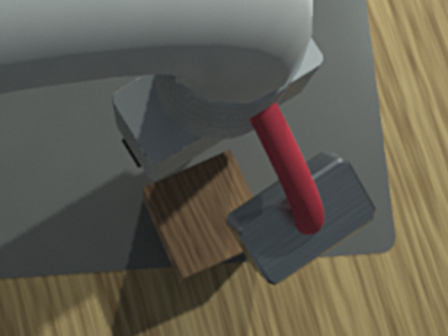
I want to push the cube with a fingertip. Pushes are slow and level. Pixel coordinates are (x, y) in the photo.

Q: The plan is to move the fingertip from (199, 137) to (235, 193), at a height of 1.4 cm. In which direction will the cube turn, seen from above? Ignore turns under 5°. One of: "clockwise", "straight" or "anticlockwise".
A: clockwise
